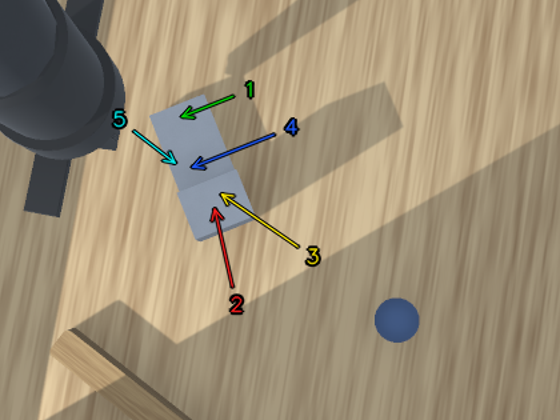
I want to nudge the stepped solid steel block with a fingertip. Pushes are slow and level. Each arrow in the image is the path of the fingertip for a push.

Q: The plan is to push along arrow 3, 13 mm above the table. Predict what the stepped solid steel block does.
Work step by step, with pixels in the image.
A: The push goes from (297, 246) to (221, 194).
In the image, it goes mostly left.
The center of mass is at (209, 186).
The push's line passes through the center of mass.
Pushing left, through the center of mass, slides it with almost no turn.
Answer: It slides along with almost no turn.
